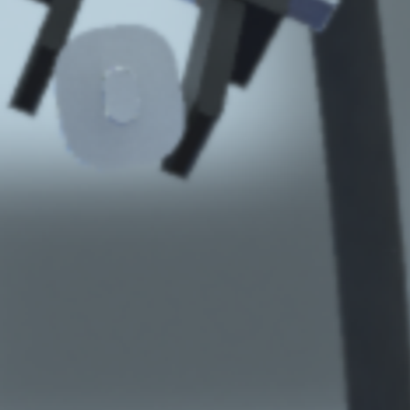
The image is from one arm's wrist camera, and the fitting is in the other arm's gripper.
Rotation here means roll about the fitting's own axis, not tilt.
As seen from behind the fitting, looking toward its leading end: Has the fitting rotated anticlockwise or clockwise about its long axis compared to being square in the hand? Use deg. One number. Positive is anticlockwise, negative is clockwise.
-31
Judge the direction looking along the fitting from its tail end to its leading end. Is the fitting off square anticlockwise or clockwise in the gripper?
Clockwise
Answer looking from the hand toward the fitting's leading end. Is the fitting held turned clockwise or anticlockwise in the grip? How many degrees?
Clockwise, 31 deg
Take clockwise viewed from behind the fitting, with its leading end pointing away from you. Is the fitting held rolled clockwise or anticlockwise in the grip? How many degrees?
Clockwise, 31 deg
